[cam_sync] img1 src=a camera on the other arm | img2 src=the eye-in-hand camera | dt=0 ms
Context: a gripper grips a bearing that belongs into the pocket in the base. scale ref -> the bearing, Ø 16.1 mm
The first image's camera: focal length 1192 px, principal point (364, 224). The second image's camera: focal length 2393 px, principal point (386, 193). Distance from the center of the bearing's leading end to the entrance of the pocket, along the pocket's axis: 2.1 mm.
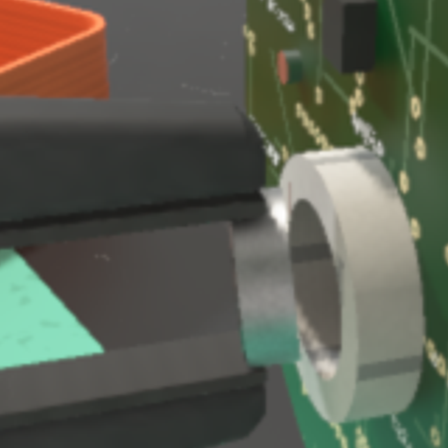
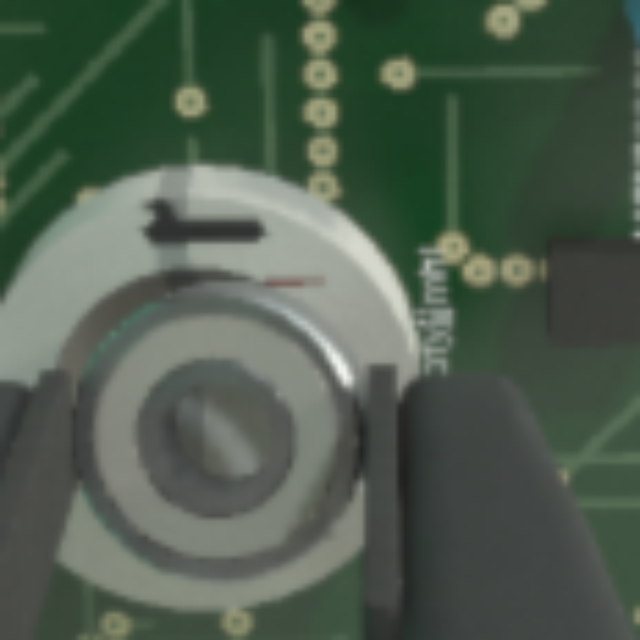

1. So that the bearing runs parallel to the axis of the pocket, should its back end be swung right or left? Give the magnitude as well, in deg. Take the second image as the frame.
Right, 8°
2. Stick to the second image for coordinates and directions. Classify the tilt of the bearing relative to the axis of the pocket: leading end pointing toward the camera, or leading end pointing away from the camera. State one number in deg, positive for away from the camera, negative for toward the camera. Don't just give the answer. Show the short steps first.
Leading end at (230, 423)
10 mm back along its center line: (198, 454)
If it were straight, that would be at (218, 496)
The difference has a component of 35.1 px toward the camera
At about 17.7 px/mm, that's 35.1 / 17.7 = 2.0 mm
Its back end leans asin(2.0 / 10) = 12° that way, so its leading end points away from the camera
So: 12
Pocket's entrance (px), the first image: (312, 288)
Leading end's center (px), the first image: (291, 274)
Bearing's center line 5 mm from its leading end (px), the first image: (237, 280)
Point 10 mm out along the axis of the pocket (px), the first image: (207, 304)
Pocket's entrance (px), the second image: (198, 408)
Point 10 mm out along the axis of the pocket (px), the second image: (184, 479)
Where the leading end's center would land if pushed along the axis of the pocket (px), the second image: (233, 409)
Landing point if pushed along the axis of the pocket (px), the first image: (313, 270)
